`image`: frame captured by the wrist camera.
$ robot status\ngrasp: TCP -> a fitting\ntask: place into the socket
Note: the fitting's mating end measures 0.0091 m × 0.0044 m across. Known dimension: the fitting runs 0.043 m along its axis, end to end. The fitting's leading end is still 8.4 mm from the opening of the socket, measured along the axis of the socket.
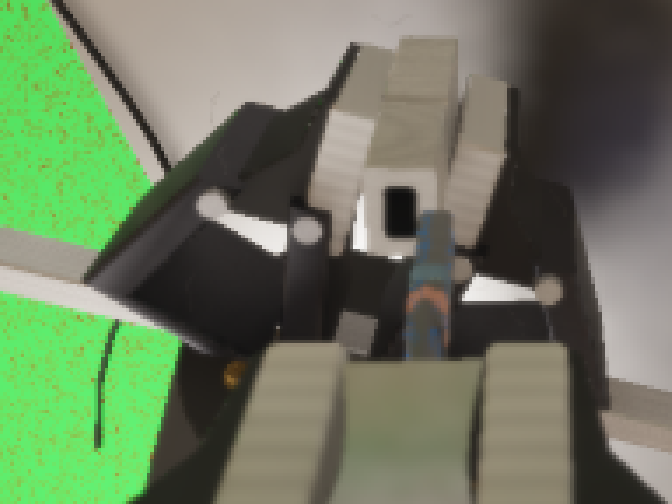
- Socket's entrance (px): (400, 212)
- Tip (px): (437, 235)
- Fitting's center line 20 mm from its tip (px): (423, 374)
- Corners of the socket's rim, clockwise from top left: (381, 184), (417, 185), (418, 240), (384, 239)
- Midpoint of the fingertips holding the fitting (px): (422, 426)
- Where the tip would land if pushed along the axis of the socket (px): (444, 191)
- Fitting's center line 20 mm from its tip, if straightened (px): (417, 372)
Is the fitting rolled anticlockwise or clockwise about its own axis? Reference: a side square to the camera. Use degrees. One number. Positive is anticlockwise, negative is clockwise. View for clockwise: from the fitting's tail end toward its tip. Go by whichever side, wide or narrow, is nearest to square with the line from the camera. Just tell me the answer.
6
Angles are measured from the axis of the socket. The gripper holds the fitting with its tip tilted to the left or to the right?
The tip is tilted to the left.
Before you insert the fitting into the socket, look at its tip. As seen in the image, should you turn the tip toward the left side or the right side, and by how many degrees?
The right side, 2 degrees
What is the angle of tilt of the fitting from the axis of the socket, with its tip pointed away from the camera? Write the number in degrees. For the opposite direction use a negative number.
0
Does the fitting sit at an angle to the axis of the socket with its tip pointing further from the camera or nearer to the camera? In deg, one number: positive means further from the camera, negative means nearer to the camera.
0
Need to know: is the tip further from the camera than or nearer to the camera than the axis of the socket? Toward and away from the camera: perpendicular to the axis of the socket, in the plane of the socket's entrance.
Nearer
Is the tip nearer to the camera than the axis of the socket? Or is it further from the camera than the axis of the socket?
Nearer
